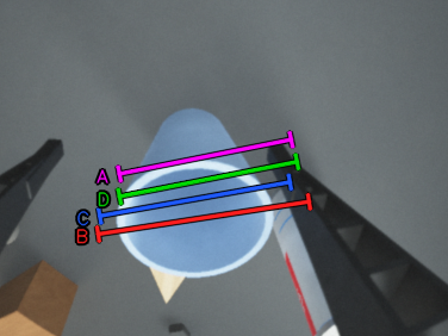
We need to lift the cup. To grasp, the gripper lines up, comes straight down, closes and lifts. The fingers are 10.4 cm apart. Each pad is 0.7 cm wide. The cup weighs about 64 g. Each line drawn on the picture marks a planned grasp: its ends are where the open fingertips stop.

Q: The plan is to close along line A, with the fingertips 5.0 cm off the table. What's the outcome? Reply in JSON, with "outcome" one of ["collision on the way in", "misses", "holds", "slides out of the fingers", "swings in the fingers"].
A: {"outcome": "holds"}
